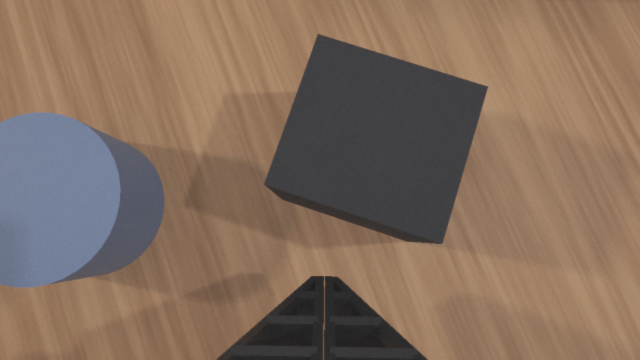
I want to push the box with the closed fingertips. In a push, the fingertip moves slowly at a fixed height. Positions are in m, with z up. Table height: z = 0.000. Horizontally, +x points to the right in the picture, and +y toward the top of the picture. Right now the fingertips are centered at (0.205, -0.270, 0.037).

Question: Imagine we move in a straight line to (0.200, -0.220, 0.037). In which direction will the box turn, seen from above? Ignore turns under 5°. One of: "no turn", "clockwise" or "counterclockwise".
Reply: clockwise

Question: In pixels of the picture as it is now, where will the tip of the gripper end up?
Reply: (309, 151)

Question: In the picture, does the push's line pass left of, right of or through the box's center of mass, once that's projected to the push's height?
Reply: Left of it
